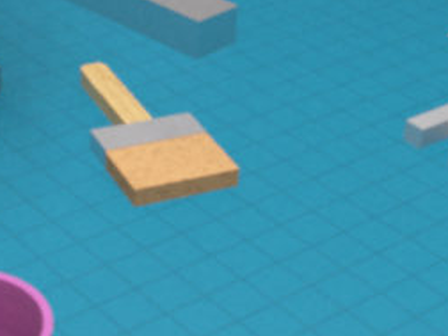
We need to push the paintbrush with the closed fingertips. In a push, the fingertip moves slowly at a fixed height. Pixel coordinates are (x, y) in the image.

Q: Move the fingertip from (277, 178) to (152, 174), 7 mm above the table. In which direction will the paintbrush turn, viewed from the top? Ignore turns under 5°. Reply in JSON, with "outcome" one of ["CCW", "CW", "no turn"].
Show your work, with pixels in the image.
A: In the image, it goes mostly left.
The center of mass is at (146, 138).
The push's line passes below the center of mass.
Pushing left, below the center of mass, turns it clockwise.
Answer: {"outcome": "CW"}
